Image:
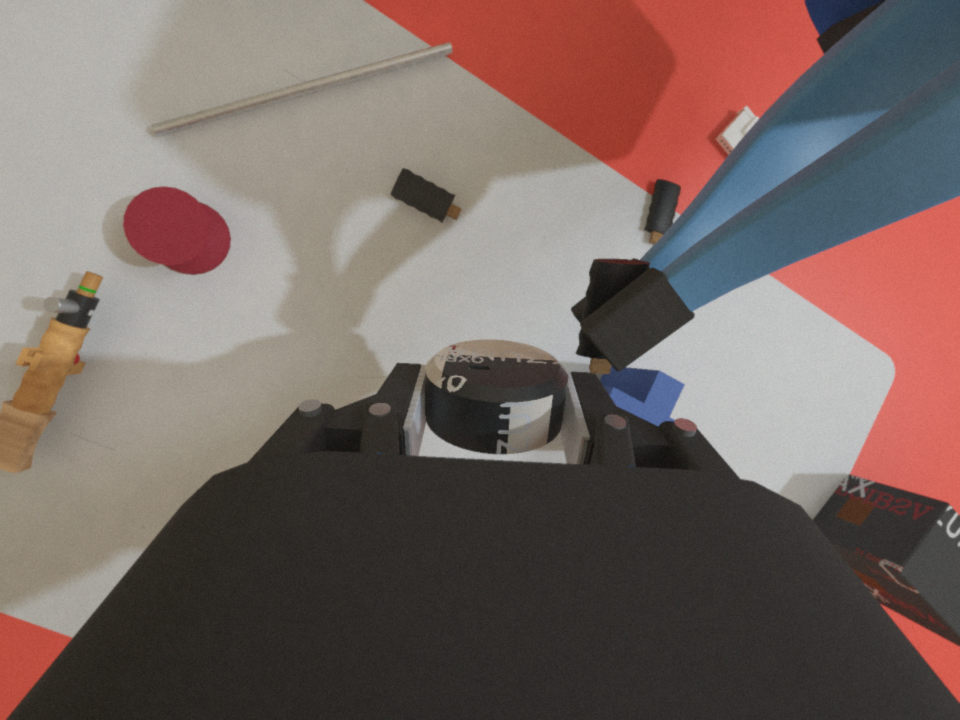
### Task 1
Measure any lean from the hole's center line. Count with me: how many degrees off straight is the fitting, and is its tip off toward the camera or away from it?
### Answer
7 degrees, away from the camera.
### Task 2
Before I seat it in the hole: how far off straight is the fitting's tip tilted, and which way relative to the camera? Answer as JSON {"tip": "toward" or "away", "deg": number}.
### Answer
{"tip": "away", "deg": 7}
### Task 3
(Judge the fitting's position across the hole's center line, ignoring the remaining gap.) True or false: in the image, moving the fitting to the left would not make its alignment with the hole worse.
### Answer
True
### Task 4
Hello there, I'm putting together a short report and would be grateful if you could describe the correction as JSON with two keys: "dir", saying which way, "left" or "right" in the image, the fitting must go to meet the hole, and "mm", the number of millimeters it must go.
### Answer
{"dir": "left", "mm": 29.2}
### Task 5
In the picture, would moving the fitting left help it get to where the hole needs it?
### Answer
Yes
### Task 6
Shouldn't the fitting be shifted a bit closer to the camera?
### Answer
Yes
